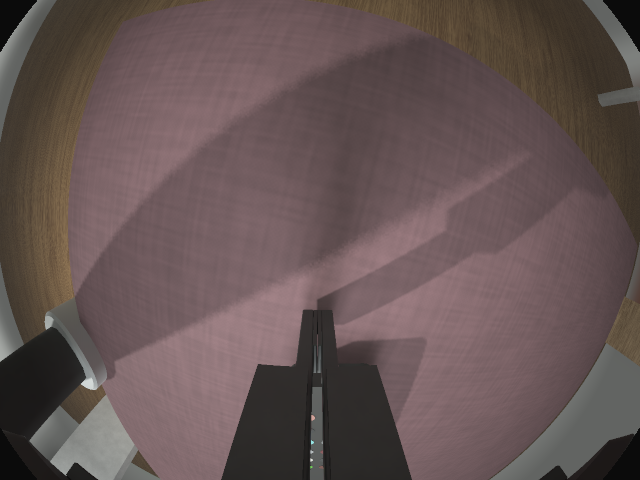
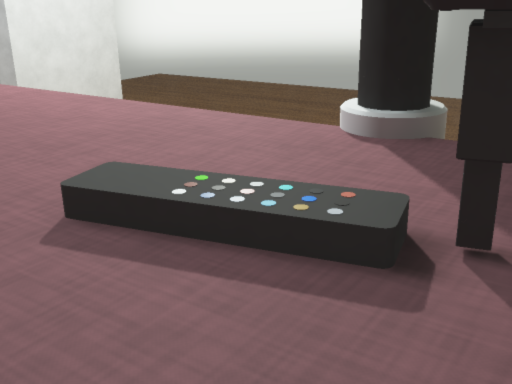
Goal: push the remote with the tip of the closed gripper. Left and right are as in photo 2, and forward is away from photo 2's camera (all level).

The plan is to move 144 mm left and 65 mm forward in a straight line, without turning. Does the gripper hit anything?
Yes.
